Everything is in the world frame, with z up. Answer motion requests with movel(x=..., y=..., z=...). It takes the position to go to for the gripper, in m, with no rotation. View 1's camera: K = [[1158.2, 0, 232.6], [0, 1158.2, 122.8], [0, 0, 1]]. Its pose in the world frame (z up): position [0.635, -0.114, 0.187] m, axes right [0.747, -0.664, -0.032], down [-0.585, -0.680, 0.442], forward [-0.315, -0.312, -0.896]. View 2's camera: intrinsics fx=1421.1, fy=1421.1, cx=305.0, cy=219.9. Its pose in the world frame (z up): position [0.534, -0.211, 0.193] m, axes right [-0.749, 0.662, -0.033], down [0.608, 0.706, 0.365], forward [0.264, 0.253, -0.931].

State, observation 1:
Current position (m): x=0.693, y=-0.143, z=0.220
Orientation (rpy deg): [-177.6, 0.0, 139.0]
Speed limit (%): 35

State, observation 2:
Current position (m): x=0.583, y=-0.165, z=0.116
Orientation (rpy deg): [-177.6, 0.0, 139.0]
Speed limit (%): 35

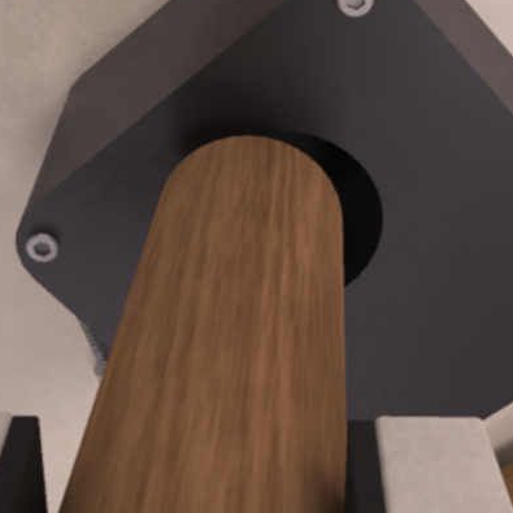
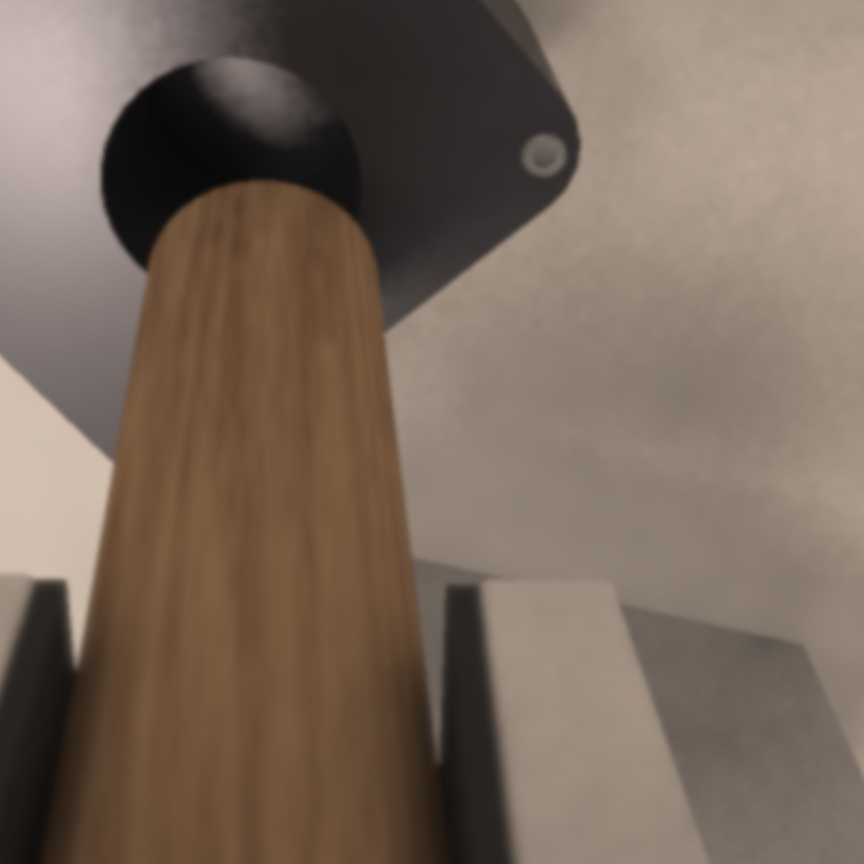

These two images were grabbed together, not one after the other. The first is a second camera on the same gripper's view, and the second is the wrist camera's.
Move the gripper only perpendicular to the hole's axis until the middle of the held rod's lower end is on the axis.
movel(x=0.582, y=-0.173, z=0.116)
